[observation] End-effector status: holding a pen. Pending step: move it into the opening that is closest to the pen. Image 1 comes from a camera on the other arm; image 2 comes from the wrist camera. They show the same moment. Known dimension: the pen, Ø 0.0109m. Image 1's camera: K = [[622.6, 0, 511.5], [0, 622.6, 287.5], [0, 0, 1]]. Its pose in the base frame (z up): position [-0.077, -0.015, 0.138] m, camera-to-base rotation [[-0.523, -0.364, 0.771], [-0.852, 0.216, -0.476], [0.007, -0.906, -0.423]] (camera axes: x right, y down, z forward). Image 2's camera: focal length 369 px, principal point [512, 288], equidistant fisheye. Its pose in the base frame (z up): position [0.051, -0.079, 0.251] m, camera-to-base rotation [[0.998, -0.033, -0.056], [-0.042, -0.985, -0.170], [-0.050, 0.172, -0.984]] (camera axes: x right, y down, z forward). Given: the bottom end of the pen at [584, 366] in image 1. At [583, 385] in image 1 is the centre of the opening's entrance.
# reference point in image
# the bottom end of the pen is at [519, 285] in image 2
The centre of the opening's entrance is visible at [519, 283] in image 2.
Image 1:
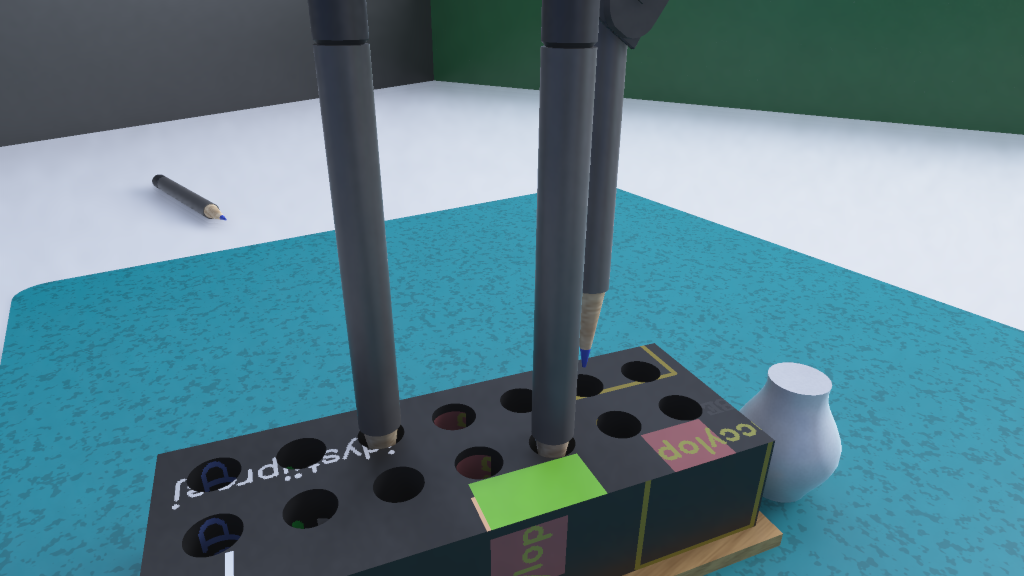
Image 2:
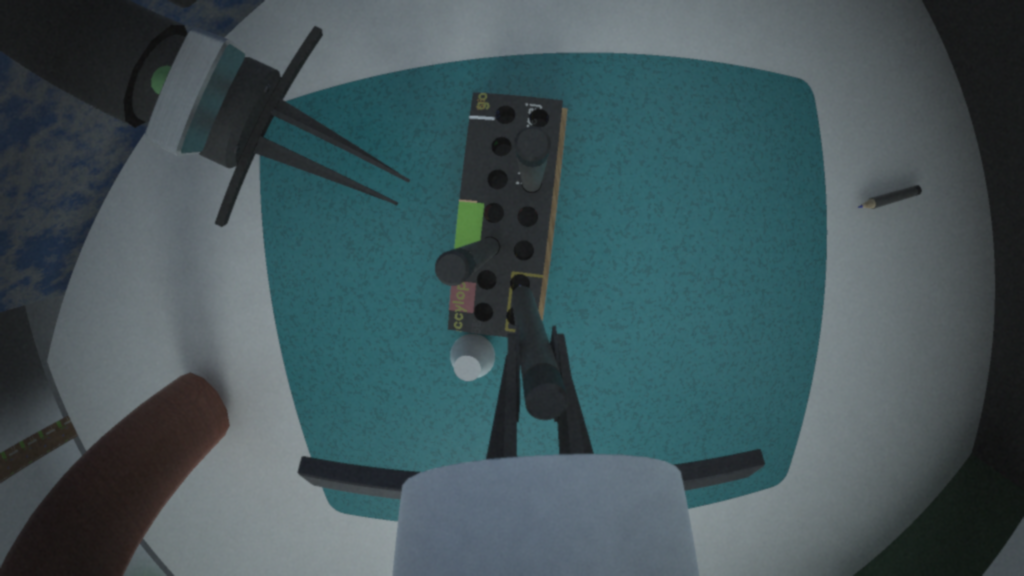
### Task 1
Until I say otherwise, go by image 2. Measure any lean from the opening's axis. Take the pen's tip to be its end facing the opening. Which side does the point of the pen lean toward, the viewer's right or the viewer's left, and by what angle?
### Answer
The viewer's left, 5°
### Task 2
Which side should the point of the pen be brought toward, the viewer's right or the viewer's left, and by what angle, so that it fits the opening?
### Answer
The viewer's right, 5°
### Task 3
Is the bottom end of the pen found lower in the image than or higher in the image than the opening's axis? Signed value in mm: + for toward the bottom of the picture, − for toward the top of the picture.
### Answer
0.0
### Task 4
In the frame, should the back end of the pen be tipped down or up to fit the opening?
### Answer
up
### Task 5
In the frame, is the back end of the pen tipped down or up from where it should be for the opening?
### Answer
down
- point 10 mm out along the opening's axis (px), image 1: [585, 356]
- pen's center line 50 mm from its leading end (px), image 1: [595, 196]
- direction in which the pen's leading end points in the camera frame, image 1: [-0.02, 0.94, 0.33]
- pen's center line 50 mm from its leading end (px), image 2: [525, 311]
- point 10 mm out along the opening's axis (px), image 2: [519, 286]
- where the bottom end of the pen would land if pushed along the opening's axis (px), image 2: [520, 283]
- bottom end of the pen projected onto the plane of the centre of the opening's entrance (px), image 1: [582, 385]
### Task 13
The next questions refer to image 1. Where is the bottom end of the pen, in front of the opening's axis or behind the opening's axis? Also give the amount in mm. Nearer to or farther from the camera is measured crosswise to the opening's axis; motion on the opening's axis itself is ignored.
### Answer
behind, 0.1 mm
